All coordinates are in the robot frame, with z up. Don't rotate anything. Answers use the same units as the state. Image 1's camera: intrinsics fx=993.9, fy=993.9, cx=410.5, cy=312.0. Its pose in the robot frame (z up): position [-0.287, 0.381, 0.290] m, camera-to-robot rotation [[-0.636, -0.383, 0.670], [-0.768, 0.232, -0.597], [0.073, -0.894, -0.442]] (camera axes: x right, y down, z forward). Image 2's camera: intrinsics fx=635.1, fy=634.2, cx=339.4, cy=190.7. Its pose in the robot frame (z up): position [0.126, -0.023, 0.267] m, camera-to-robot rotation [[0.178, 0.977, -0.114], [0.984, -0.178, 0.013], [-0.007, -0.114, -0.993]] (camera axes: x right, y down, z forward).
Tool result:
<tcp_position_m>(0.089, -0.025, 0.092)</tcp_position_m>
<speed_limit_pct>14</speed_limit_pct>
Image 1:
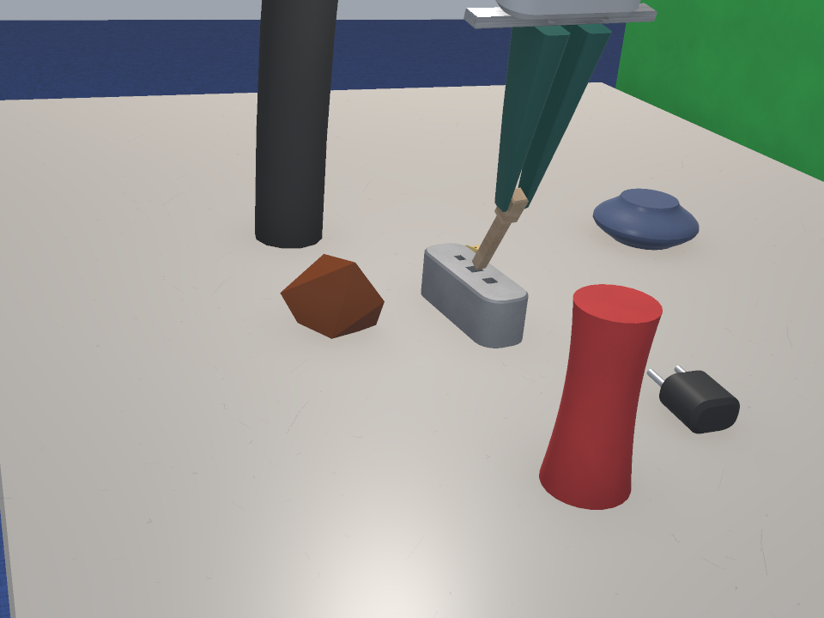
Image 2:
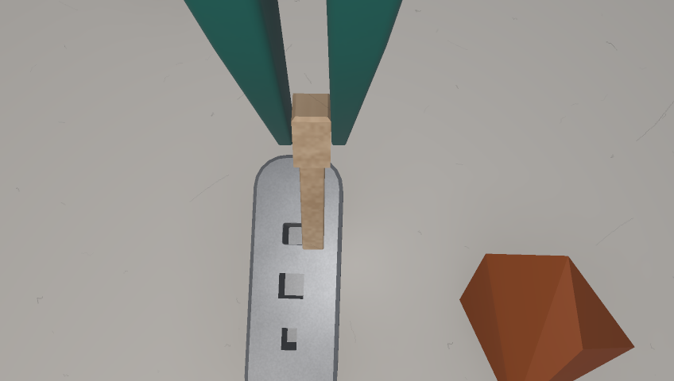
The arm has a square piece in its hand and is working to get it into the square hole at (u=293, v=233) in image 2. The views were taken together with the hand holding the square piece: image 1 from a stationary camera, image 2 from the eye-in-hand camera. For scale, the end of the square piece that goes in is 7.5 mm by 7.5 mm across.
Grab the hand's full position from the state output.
(0.089, -0.025, 0.092)
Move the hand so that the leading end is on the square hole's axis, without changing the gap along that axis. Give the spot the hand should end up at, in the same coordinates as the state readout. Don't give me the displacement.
(0.085, -0.032, 0.092)
